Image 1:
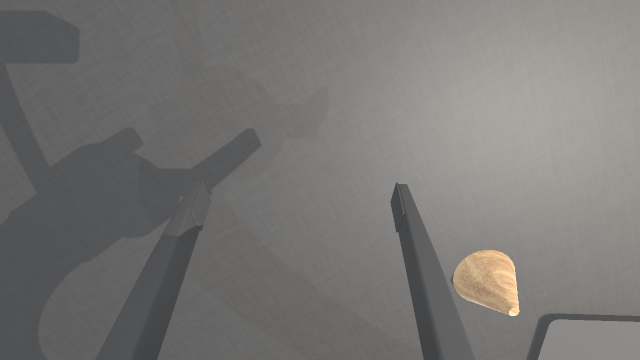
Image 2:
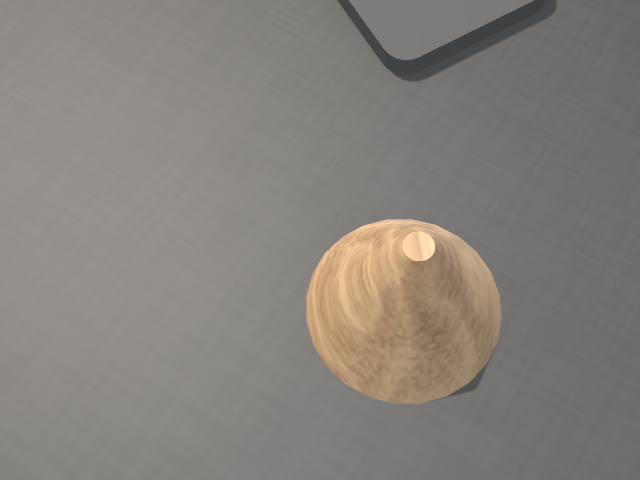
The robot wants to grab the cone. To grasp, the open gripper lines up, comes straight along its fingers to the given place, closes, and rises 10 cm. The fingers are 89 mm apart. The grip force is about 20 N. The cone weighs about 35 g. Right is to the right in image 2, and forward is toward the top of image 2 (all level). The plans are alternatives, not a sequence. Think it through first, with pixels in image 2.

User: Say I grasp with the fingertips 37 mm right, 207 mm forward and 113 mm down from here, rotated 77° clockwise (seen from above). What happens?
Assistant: Open fingertips: (349, 441) and (549, 242)
Their height above the table: 12 mm
Way in: clear.
The fingers overlap it by 10 mm from their tips.
They meet a corner or a slope.
That's too steep for friction to hold.
Answer: It slips out of the fingers as they lift.

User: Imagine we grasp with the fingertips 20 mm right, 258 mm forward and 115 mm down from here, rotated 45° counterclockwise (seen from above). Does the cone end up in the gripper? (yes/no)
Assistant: Open fingertips: (259, 164) and (528, 220)
Their height above the table: 10 mm
Way in: clear.
Between the pads: nothing. They close 5 mm short of it.
Answer: no
